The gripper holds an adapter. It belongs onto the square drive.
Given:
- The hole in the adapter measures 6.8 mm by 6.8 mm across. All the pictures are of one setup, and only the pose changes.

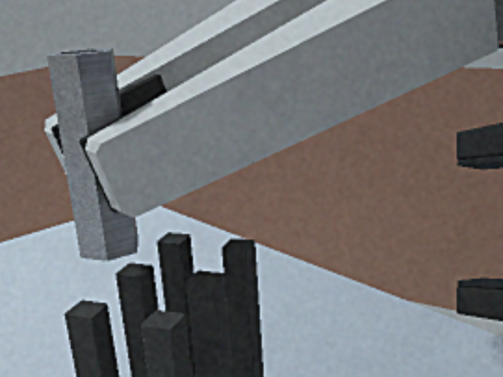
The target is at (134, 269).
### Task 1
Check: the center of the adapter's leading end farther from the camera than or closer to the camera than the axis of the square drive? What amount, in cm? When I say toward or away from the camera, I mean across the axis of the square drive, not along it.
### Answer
0.70 cm closer
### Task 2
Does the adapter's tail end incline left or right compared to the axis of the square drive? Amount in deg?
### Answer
0°
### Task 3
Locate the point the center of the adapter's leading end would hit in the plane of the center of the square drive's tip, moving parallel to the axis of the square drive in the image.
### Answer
(116, 285)

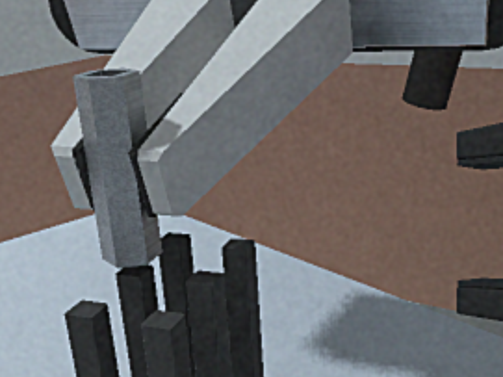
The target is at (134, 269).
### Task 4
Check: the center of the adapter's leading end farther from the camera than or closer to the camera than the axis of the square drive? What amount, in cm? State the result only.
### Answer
0.00 cm
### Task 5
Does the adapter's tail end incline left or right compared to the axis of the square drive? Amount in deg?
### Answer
0°
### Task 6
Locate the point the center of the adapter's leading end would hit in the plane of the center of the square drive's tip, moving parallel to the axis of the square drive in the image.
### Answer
(134, 269)

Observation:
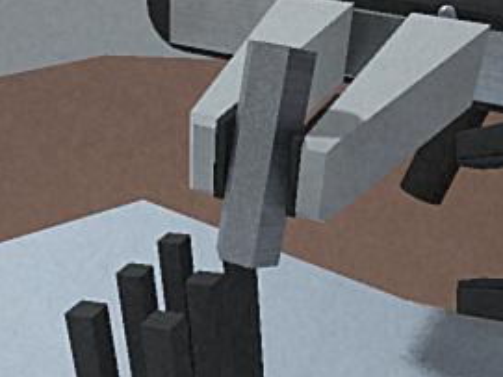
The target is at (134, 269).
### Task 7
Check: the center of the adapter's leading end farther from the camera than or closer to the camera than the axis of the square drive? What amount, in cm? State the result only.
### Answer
2.13 cm closer
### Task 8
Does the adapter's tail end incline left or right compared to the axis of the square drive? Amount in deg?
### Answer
13° right
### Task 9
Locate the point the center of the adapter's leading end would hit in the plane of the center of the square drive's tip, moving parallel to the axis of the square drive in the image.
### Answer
(249, 300)

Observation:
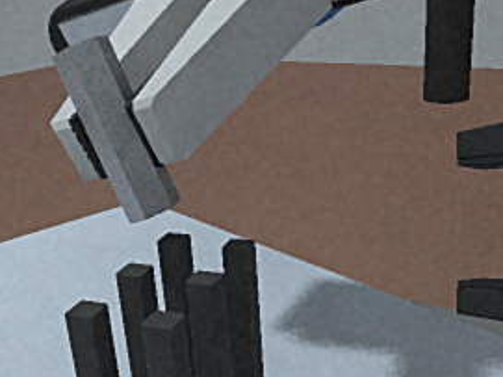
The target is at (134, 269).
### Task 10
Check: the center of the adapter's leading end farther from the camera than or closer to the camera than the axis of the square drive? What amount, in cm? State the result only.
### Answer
0.96 cm farther
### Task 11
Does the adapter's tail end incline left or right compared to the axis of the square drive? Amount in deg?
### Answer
17° left
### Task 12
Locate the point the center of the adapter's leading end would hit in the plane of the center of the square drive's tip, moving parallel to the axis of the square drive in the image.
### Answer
(160, 249)

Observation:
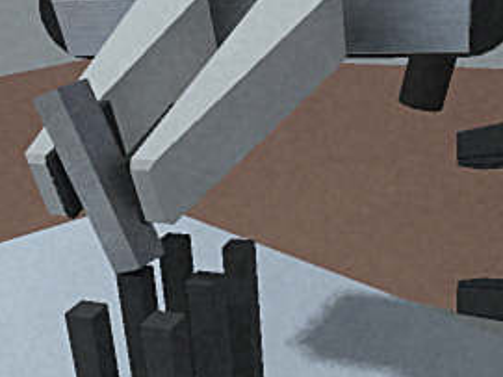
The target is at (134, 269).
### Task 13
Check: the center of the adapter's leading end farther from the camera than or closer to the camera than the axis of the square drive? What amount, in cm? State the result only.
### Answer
0.10 cm closer
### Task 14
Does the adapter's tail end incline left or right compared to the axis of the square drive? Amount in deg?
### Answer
16° left
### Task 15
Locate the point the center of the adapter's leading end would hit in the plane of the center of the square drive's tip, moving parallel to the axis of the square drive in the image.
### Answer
(141, 270)

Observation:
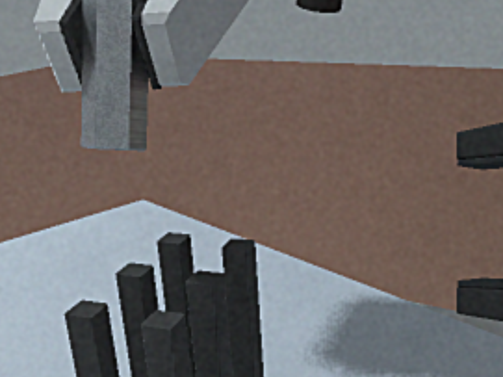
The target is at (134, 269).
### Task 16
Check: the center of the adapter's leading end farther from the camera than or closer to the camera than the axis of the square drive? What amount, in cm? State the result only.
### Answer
0.13 cm closer
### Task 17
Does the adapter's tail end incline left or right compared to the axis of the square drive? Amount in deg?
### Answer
9° right
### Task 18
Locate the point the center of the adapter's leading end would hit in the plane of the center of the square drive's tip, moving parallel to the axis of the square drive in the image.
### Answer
(131, 272)
